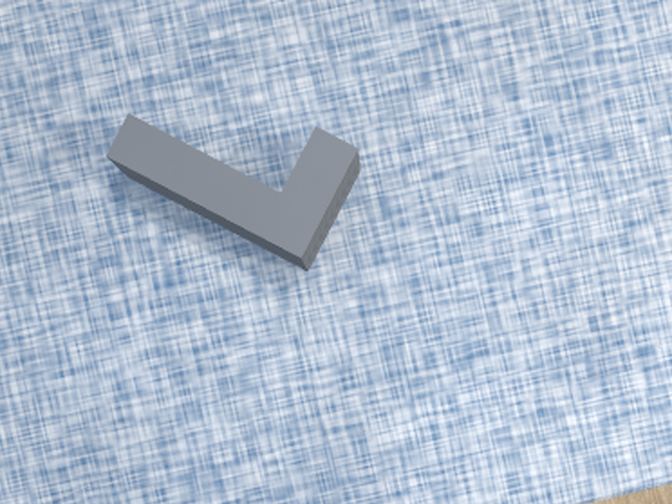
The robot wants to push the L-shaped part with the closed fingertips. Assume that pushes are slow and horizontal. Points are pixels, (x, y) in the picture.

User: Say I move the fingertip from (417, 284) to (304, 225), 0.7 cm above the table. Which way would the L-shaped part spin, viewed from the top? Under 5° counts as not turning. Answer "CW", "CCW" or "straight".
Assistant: straight
